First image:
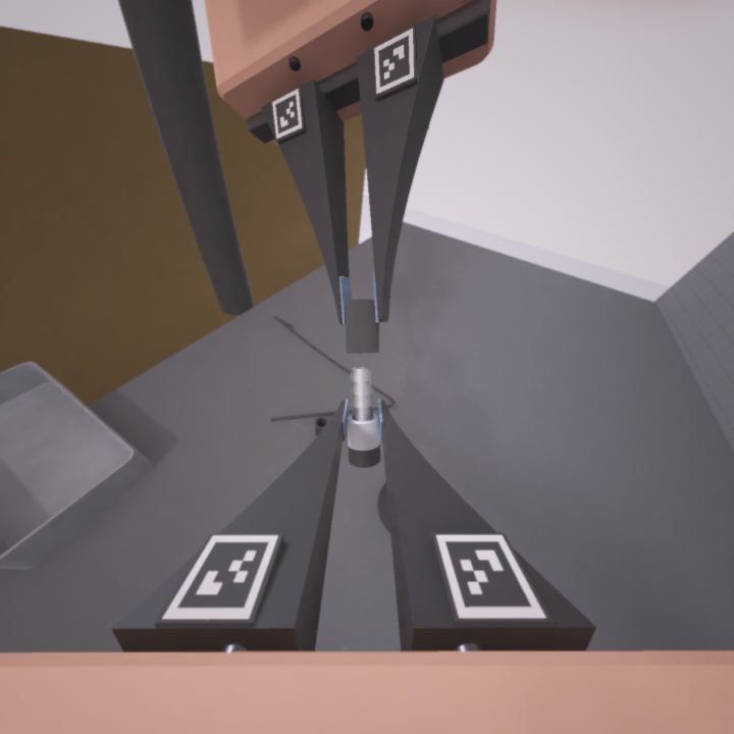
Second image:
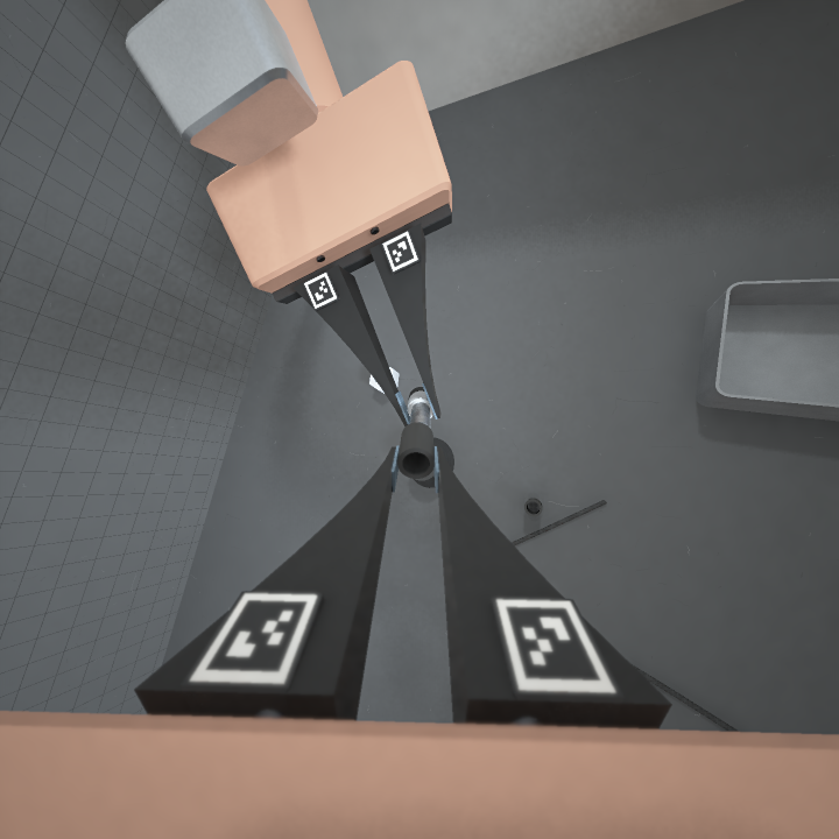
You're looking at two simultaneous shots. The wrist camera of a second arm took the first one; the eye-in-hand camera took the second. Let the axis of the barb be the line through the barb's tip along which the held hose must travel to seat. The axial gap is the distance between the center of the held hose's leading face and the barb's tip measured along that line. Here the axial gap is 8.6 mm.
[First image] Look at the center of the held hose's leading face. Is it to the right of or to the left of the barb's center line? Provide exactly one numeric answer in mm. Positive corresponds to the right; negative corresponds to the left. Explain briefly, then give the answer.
Leading end at [362, 352], barb at [360, 368]
Gap along the axis ≈ 8.6 mm
Pushed straight on, it lands at [363, 368]
Its miss has a component of 2.7 px to the right
Scale that way ≈ 1.81 px/mm
Offset = 2.7 / 1.81 = 1.5 mm
=> 1.5

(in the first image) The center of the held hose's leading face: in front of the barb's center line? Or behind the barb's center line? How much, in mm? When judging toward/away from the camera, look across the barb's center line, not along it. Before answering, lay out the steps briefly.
The first image: leading end at [362, 352], barb at [360, 368]
The second image: leading end at [417, 436], barb at [420, 429]
Let g be the gap along the axis, d the offset away from the first image's camera, and s the offset to the right in the first image
s ≈ 1.5 mm
In the first image it looks 8.5 mm out along the axis: 0.99 g + 0.12 d = 8.5
In the second image it looks 3.9 mm out along the axis: 0.45 g + 0.81 d + 0.37 s = 3.9
Solving: g = 8.7 mm, d = -0.7 mm
=> in front, 0.7 mm
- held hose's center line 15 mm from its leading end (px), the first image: [362, 324]
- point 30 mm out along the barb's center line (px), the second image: [419, 456]
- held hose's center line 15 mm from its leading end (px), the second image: [416, 450]
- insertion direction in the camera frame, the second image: [0.01, -0.42, 0.91]
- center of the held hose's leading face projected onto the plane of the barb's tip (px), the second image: [417, 429]
